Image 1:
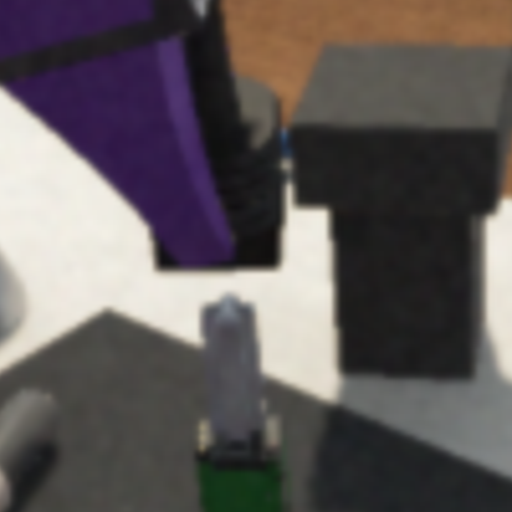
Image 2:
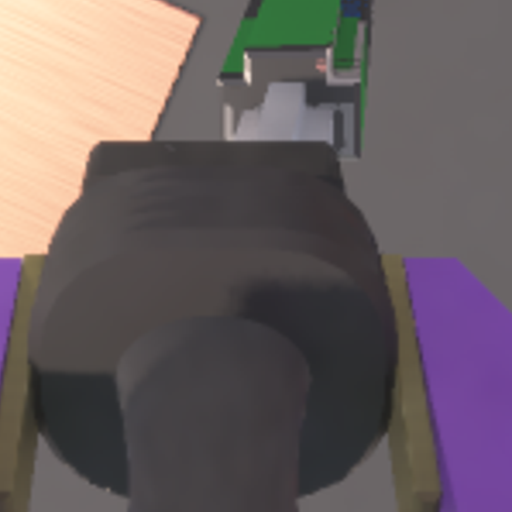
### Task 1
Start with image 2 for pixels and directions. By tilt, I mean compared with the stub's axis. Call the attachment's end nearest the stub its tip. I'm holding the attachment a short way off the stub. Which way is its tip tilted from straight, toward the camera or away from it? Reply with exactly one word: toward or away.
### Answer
away

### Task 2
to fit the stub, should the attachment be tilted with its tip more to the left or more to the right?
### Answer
right

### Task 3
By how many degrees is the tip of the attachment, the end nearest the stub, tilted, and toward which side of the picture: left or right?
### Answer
6.6° to the left

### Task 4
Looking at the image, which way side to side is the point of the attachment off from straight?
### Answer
Left

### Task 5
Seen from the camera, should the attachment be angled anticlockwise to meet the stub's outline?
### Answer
Yes

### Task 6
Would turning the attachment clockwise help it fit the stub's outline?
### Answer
No.

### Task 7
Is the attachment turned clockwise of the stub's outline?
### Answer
Yes.

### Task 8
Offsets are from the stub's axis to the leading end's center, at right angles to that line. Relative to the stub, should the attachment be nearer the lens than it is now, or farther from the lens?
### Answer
Nearer

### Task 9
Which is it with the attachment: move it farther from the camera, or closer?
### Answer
Move it closer to the camera, 1.1 mm.

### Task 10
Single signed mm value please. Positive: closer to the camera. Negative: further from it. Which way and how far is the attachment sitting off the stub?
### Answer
-1.1

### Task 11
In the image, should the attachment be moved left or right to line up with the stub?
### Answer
Right

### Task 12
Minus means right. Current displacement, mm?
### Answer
3.5 mm
